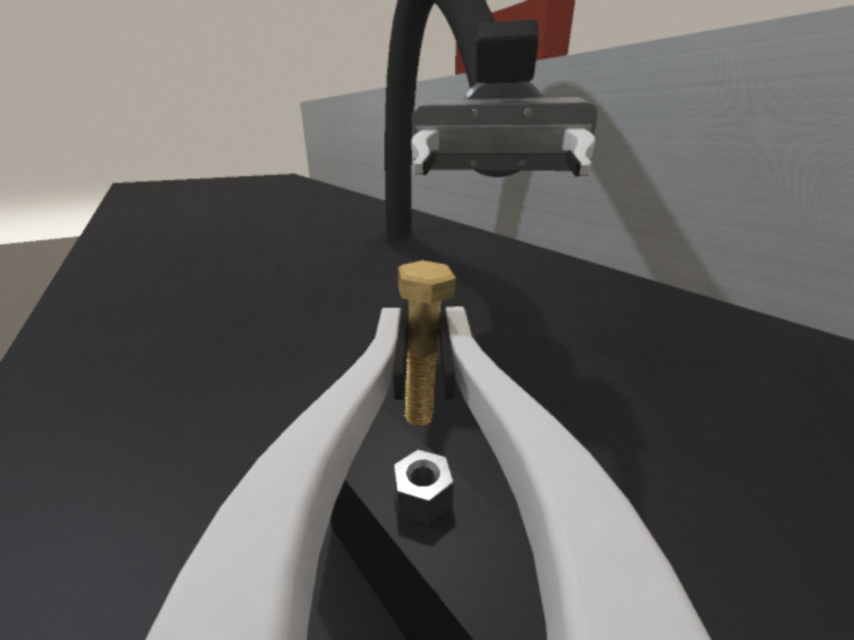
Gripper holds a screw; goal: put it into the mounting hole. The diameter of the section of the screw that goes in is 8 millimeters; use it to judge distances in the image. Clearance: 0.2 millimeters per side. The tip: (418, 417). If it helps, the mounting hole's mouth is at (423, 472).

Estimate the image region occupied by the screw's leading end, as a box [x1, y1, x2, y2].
[405, 408, 431, 426]
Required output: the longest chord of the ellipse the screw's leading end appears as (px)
26 px
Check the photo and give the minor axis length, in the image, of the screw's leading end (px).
18 px
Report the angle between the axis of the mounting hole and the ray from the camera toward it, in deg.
41 degrees
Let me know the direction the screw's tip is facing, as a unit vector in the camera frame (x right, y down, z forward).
[-0.05, 0.88, 0.47]
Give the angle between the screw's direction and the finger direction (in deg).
87 degrees
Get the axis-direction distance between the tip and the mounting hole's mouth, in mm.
29.4 mm
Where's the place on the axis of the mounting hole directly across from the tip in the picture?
(423, 404)
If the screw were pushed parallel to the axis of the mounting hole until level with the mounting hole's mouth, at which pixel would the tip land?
(419, 486)
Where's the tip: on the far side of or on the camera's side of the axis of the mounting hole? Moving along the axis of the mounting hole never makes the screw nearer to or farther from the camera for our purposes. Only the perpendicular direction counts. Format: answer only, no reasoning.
Camera's side
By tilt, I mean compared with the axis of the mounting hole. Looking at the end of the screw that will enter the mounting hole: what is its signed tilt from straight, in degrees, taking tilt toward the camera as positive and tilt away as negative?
-2°
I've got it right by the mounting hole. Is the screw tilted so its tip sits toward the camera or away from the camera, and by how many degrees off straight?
Tip away from the camera, 2°
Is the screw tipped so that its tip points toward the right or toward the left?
Its tip points toward the left.
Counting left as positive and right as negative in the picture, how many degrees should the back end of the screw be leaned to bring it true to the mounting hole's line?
3°
